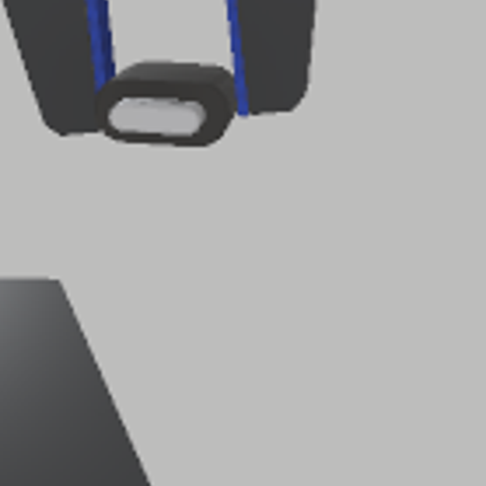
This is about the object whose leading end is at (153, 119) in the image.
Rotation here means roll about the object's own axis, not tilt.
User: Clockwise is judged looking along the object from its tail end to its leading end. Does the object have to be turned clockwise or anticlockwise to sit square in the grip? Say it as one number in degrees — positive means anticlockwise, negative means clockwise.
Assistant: -10
